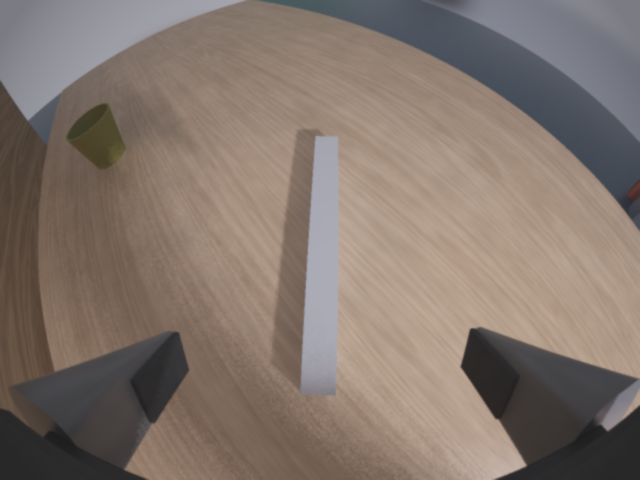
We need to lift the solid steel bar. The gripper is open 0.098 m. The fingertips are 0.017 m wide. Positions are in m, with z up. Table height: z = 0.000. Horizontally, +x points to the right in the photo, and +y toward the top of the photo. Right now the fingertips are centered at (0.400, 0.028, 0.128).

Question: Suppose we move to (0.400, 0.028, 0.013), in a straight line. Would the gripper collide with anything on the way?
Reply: No

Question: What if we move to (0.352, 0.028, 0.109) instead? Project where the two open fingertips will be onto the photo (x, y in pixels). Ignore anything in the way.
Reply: (120, 341) and (327, 361)
